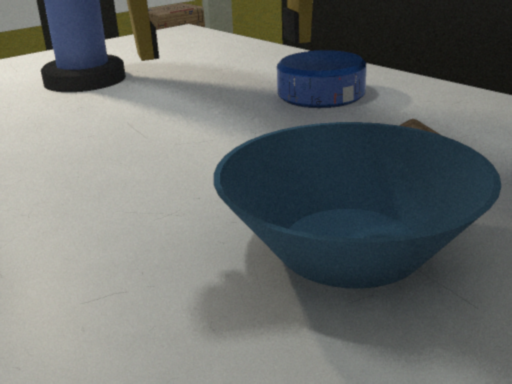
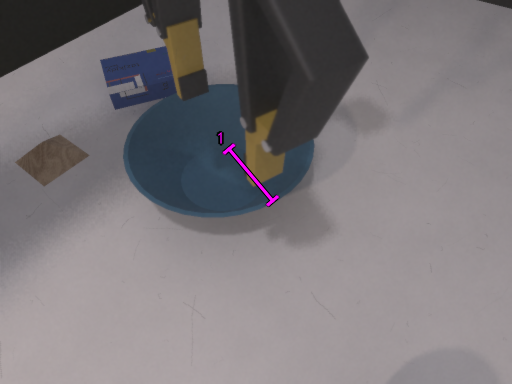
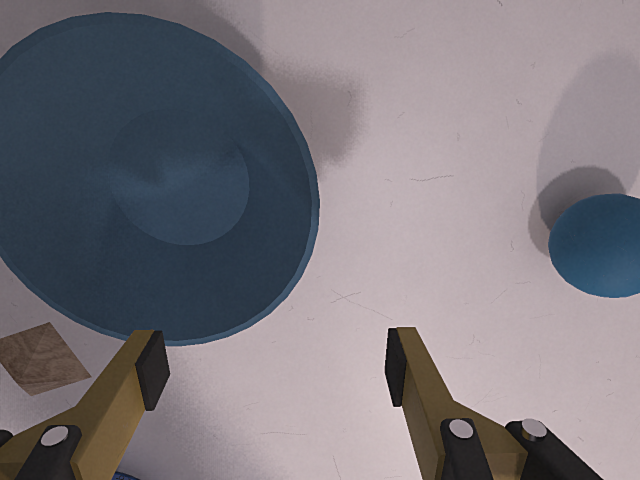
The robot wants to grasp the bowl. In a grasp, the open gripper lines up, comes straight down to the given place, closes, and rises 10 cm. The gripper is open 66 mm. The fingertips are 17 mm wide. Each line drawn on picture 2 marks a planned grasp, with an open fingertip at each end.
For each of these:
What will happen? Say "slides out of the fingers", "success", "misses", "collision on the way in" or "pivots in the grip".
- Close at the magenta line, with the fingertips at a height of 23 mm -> collision on the way in
